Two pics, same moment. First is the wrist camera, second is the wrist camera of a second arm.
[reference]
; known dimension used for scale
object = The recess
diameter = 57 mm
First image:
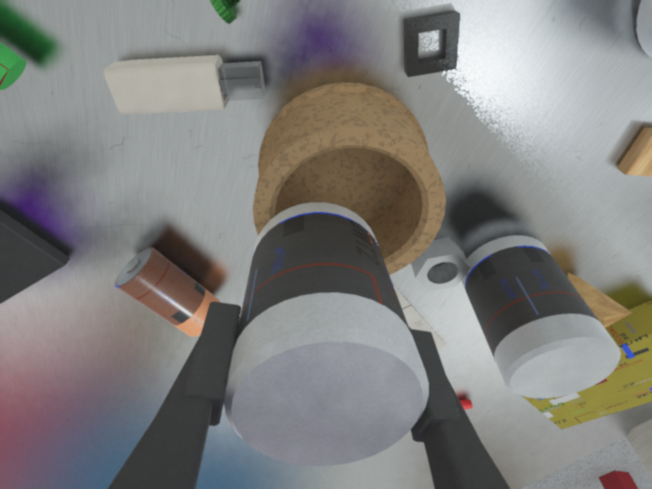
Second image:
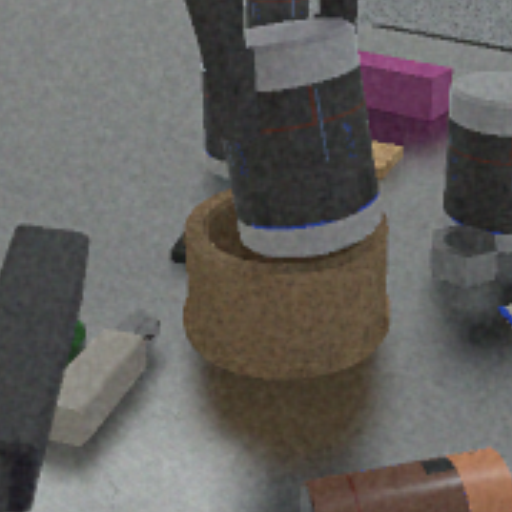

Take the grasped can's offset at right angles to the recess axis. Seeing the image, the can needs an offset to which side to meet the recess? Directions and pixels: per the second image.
The left
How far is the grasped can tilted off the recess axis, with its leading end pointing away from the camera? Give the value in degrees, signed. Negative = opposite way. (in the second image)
-6
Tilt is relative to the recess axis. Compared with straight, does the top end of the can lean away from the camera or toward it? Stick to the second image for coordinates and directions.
away
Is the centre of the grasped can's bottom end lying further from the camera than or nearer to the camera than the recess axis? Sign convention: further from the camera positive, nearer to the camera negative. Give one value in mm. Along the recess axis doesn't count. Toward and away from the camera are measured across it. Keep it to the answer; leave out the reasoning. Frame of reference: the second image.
-17
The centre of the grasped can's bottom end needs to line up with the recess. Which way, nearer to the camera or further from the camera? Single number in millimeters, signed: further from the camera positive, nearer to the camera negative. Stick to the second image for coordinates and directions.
17
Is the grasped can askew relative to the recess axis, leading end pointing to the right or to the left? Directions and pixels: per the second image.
Right
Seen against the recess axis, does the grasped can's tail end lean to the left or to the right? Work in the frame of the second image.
Left
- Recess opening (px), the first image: (349, 218)
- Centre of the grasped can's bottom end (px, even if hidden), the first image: (316, 256)
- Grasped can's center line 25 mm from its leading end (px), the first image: (319, 295)
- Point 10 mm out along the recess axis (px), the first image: (351, 235)
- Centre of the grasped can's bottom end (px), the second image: (312, 229)
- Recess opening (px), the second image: (287, 221)
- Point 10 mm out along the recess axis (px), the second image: (286, 196)
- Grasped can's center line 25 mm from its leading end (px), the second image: (300, 160)
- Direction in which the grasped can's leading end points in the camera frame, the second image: [0.15, 0.96, 0.22]
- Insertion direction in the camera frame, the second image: [-0.01, 0.95, 0.31]
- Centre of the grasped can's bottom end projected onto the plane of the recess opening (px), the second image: (312, 244)
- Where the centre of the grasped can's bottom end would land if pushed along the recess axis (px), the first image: (316, 247)
